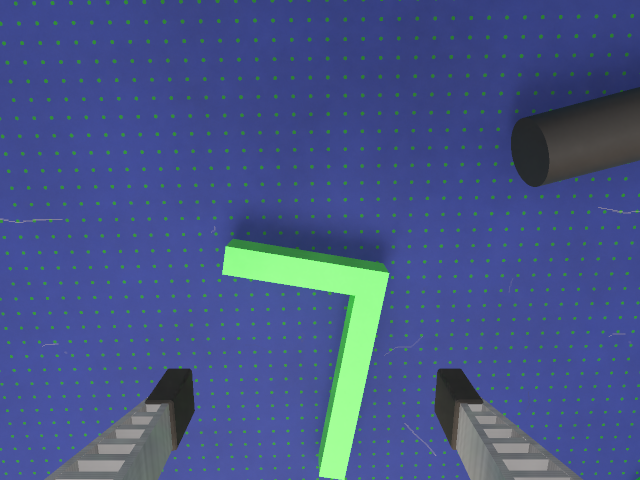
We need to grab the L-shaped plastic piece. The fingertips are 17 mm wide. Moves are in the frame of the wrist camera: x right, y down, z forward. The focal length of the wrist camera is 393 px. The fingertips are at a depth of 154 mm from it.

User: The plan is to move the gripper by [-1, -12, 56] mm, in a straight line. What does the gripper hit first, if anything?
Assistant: Nothing

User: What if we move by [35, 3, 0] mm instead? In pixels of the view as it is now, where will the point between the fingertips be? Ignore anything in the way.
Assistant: [403, 399]
